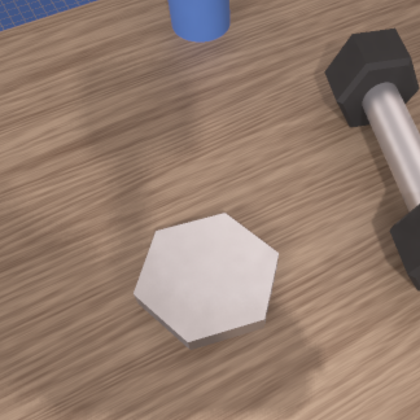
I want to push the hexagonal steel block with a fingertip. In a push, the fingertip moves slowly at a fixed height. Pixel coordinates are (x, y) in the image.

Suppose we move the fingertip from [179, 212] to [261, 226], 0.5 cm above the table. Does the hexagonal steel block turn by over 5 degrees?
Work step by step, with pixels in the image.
In the image, it goes mostly right.
The center of mass is at [208, 278].
The push's line passes above the center of mass.
Pushing right, above the center of mass, turns it clockwise.
Answer: Yes
